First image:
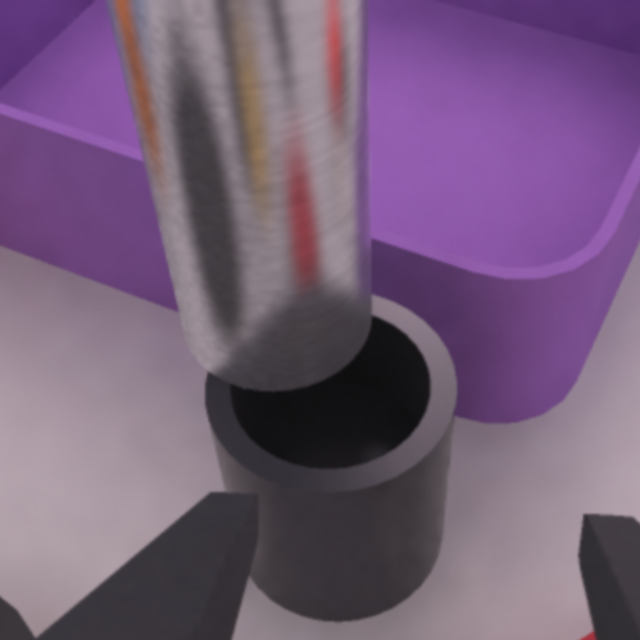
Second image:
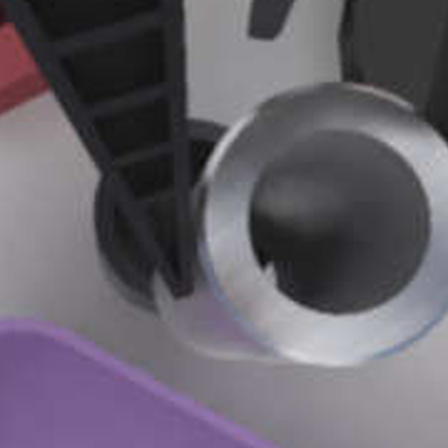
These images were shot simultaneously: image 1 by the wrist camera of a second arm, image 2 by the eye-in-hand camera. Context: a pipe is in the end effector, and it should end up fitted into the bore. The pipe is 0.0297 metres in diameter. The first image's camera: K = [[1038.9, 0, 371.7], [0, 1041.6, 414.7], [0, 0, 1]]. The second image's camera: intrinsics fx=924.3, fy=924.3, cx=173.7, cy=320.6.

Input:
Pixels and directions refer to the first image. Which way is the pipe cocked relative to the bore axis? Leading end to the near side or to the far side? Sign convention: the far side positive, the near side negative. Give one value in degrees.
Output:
0
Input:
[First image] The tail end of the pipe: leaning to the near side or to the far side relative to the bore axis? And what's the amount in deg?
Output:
0°
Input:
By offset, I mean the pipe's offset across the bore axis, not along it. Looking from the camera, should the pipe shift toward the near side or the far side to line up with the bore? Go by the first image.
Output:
Near side
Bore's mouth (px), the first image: (330, 384)
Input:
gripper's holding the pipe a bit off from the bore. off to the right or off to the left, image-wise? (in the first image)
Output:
to the left
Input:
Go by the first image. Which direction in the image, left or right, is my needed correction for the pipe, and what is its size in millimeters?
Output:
Right, 7.1 mm
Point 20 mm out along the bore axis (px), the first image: (324, 294)
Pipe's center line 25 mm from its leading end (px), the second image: (246, 273)
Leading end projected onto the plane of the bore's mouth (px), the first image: (277, 316)
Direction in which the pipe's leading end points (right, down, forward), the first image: [0.01, 0.58, 0.81]
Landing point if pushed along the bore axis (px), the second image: (227, 283)
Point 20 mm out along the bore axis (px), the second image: (198, 196)
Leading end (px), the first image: (277, 315)
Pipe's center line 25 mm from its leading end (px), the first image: (263, 196)
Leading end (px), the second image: (227, 283)
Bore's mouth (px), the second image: (188, 213)
